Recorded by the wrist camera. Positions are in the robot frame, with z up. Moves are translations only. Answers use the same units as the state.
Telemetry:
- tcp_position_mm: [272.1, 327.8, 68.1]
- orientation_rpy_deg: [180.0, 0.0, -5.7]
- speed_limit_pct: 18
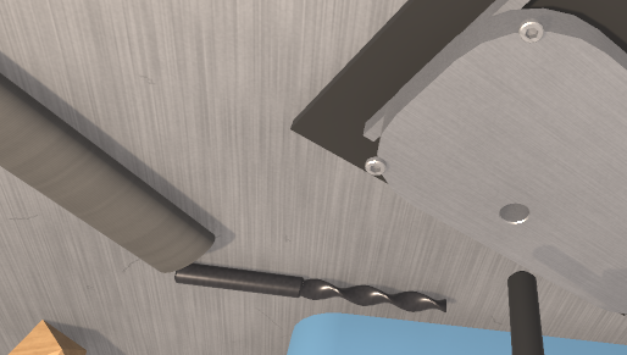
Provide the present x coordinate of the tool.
272.1

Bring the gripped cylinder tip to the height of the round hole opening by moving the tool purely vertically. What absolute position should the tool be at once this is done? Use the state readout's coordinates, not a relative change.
[272.1, 327.8, 57.0]

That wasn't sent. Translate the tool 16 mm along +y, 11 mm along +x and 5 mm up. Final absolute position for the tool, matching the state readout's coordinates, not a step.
[283.1, 343.8, 73.1]
